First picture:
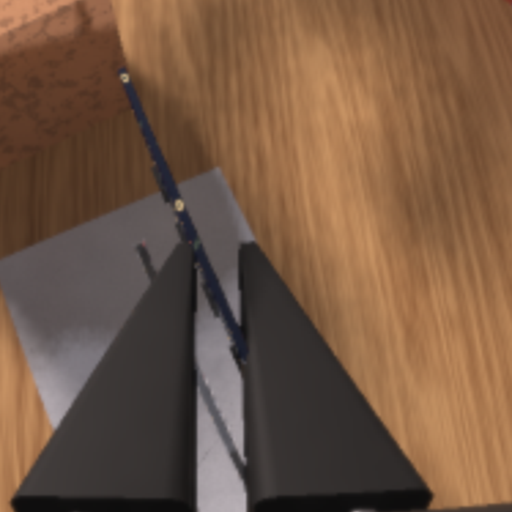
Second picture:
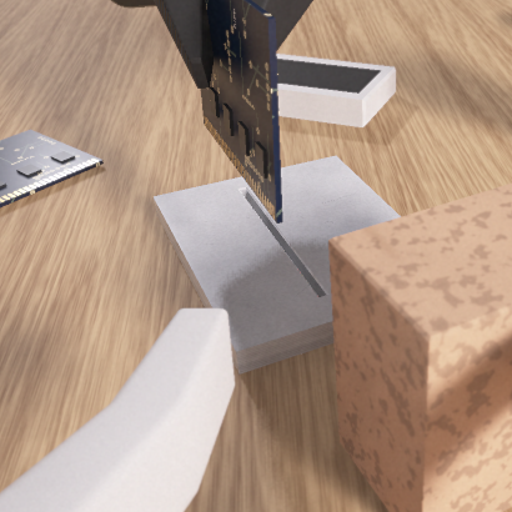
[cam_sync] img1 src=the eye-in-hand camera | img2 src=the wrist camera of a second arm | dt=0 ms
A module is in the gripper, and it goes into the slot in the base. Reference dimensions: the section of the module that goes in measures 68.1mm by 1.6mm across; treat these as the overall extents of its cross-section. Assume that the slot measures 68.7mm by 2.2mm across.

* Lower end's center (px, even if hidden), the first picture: [219, 306]
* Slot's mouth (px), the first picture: [190, 359]
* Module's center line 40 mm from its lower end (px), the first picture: [196, 246]
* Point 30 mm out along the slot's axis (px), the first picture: [178, 327]
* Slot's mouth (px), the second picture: [278, 235]
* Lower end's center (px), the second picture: [238, 168]
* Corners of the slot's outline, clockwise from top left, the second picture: [240, 189], [246, 188], [325, 292], [318, 294]
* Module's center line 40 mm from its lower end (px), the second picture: [228, 20]
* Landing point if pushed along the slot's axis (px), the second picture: [249, 246]
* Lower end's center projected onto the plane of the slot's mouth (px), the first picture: [224, 337]

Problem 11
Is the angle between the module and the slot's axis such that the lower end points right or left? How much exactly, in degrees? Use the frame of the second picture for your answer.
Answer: Left, 3 degrees

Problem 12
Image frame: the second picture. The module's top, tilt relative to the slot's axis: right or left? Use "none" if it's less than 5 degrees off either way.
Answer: none

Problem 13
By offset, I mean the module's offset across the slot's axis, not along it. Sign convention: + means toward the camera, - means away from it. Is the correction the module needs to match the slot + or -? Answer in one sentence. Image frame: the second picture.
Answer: The correction is -.

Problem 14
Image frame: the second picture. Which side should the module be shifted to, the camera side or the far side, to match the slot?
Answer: The far side, 5 mm.

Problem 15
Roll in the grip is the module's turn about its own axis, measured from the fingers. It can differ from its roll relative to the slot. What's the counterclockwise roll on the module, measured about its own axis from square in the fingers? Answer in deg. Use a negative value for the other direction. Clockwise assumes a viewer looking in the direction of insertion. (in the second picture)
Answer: 22

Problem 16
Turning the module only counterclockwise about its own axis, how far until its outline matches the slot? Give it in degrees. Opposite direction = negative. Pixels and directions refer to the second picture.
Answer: 1

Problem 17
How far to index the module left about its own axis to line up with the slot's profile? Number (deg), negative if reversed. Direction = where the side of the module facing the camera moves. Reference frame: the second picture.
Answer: -1

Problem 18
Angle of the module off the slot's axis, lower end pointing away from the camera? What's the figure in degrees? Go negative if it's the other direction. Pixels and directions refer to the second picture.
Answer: -1

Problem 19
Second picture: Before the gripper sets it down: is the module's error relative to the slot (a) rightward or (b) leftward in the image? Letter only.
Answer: b

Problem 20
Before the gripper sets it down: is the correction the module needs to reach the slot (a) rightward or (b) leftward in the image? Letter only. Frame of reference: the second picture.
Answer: a
